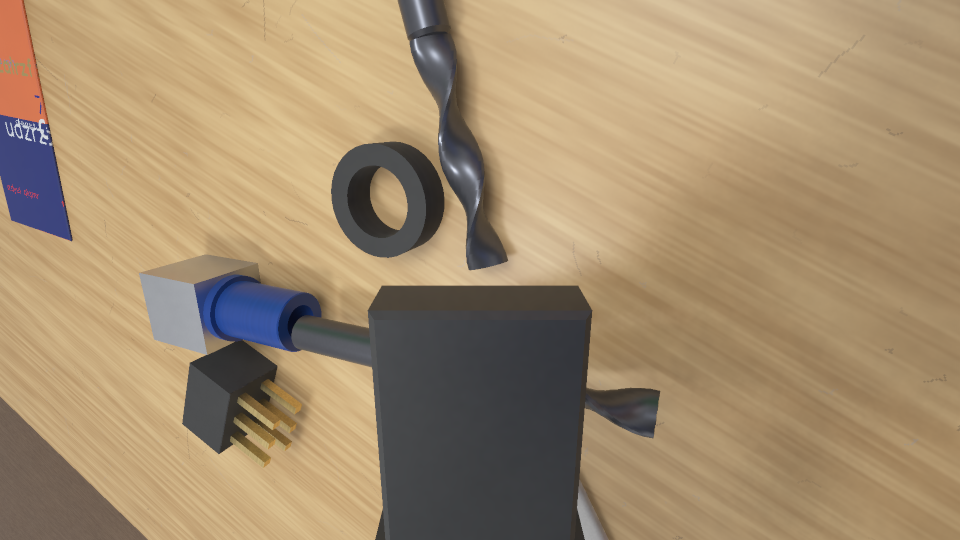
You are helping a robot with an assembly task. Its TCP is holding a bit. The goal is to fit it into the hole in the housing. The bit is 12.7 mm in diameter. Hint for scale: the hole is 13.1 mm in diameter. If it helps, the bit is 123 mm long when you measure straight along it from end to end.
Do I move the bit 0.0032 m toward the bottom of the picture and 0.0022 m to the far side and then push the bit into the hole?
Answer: Not yet. That move goes the wrong way. Shift the bit 0.0032 m toward the top of the picture and 0.0022 m to the far side. Then guide it straight in.

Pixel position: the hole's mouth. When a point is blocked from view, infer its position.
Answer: [301, 322]

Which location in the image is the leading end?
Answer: [302, 331]

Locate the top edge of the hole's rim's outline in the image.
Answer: [306, 305]

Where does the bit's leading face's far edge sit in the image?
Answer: [311, 333]

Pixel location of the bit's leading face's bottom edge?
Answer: [298, 345]

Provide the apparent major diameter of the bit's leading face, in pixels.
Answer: 28

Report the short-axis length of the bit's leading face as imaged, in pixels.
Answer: 19

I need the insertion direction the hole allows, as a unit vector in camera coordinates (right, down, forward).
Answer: [-0.91, -0.13, 0.40]

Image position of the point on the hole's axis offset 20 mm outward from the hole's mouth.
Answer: [343, 331]

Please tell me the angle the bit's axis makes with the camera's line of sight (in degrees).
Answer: 48

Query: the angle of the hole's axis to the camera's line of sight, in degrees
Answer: 48

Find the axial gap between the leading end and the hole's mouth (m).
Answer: 0.0037

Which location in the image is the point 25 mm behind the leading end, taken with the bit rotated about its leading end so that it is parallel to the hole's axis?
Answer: [357, 344]

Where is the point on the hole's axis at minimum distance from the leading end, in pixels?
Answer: [308, 324]

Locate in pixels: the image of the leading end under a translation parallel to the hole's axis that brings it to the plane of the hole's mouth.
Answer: [294, 329]

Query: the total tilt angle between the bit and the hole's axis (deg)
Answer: 0
